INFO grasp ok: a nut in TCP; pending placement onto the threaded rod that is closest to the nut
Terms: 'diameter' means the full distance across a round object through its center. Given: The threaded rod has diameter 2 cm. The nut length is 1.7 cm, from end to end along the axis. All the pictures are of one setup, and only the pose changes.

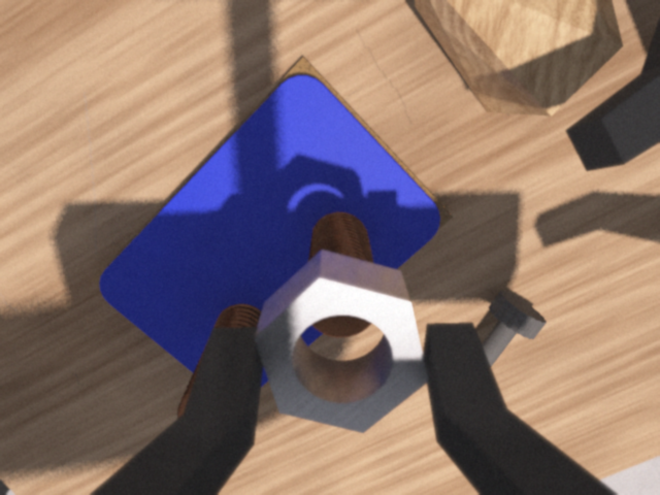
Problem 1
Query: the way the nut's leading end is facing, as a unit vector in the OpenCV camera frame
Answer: [0.01, -0.33, 0.94]

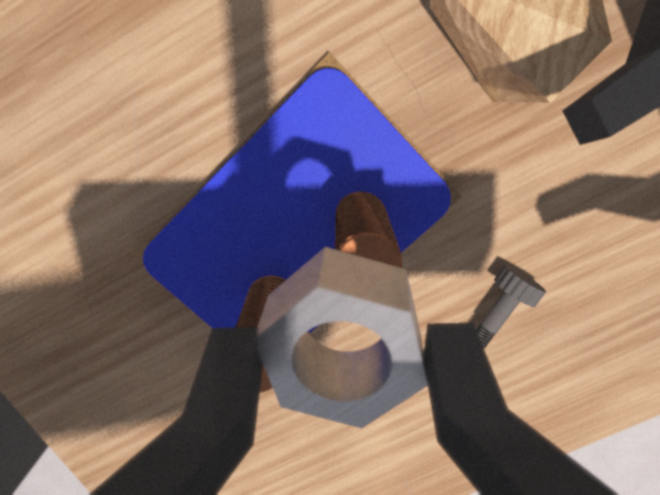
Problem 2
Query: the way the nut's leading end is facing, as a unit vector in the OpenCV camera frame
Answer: [0.08, -0.46, 0.89]

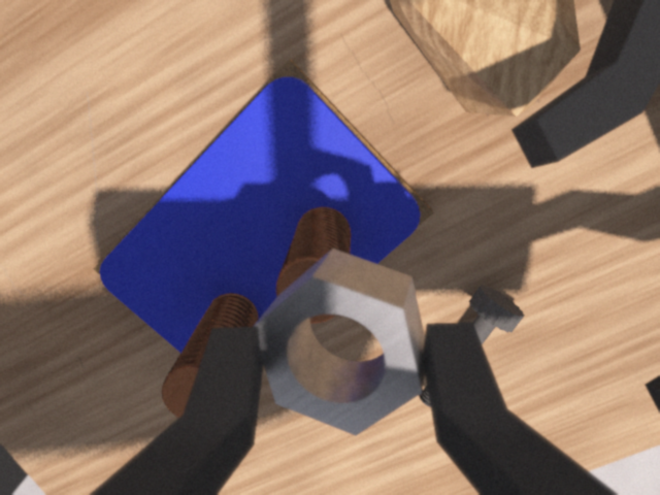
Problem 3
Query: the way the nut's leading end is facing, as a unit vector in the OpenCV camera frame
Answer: [0.24, -0.32, 0.92]

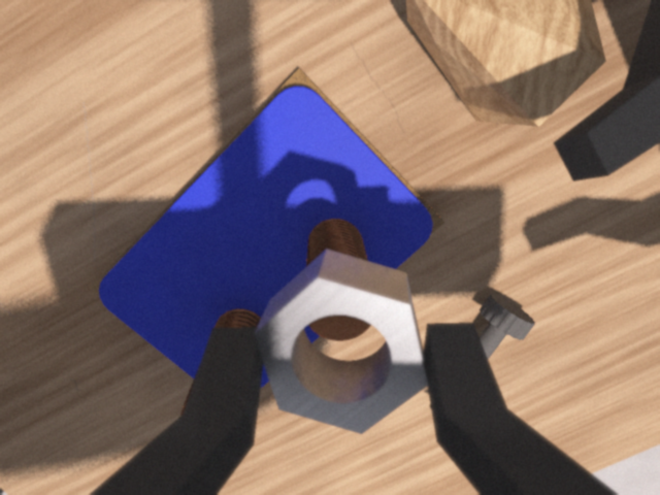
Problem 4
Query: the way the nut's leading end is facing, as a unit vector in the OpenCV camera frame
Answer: [0.09, -0.33, 0.94]

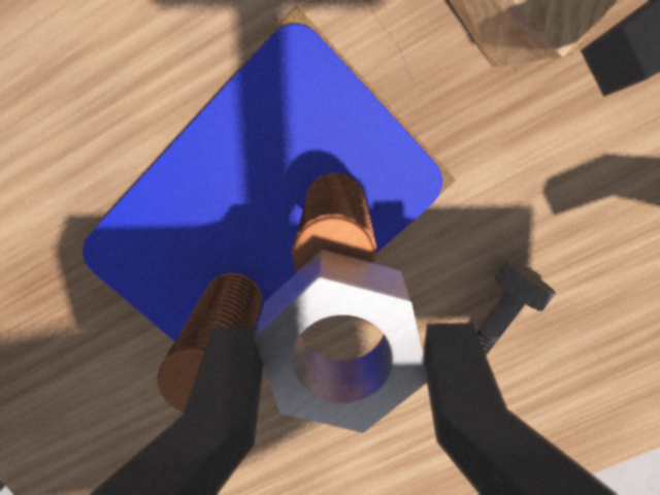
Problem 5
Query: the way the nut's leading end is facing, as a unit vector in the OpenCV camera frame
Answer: [0.01, -0.33, 0.94]
